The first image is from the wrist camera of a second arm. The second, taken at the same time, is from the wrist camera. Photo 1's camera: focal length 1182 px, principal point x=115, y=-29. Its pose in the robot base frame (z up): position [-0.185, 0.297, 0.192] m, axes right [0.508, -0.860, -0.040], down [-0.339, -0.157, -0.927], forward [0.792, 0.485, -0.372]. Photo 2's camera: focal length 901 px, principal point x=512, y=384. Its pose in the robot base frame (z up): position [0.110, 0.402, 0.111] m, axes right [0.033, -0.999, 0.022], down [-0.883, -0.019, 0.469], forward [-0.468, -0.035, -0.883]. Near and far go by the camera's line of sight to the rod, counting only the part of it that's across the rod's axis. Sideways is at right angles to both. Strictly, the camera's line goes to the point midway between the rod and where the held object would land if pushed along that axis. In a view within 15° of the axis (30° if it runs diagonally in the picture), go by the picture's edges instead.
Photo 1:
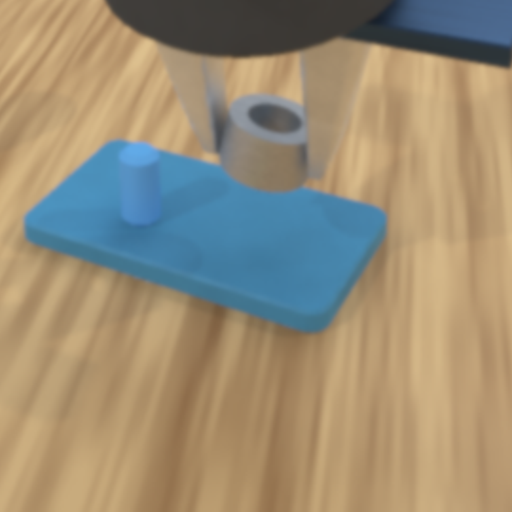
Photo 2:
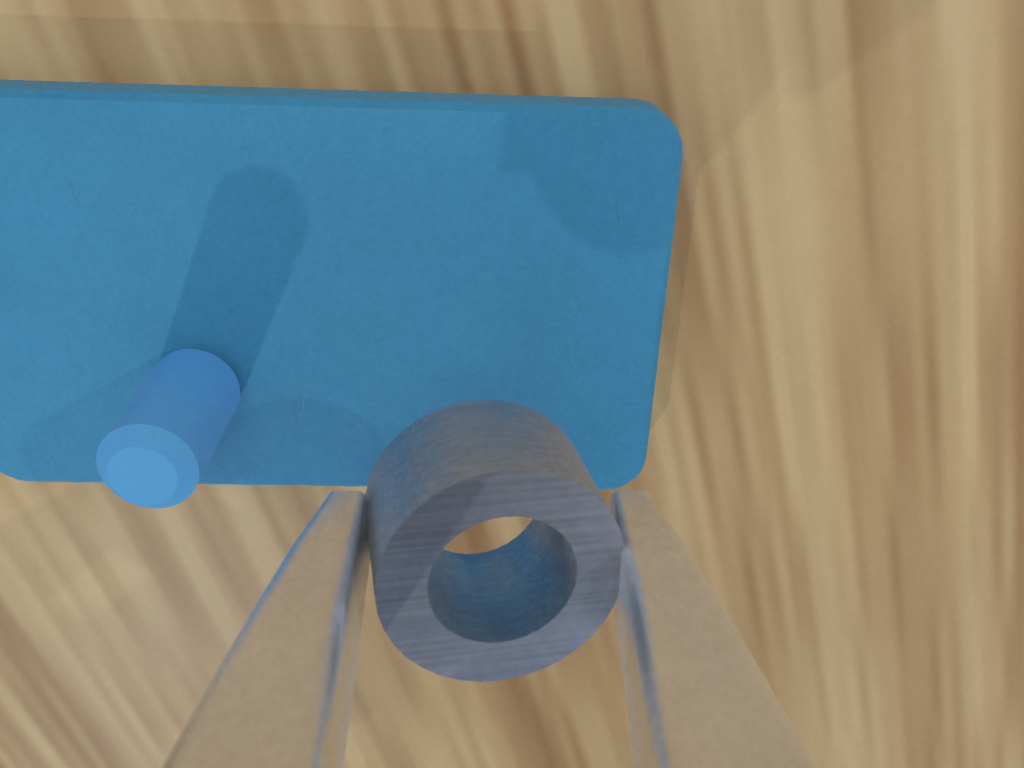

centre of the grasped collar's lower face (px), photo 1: x=263, y=166
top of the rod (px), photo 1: x=139, y=149
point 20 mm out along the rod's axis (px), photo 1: x=136, y=83
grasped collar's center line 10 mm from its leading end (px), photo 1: x=271, y=133
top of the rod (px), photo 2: x=142, y=476
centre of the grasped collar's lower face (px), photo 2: x=476, y=498
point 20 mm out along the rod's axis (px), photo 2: x=65, y=603
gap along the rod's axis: 4.2 mm
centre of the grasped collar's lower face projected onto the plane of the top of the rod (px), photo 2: x=476, y=476
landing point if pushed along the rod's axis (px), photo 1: x=263, y=180
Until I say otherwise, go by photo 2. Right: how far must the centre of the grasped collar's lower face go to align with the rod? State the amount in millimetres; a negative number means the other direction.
-34.0
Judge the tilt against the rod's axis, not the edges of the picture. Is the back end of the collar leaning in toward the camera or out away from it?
toward
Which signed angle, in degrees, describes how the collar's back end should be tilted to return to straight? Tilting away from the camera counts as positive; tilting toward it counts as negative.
+7°
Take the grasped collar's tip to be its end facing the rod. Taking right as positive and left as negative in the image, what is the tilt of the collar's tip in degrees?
-9°
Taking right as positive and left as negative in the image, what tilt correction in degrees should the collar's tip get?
9°
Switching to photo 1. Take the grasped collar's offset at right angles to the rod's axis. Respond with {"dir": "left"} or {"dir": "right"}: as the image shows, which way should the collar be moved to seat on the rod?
{"dir": "left"}
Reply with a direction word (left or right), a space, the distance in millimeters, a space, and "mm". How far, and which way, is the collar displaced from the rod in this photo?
right 32.4 mm
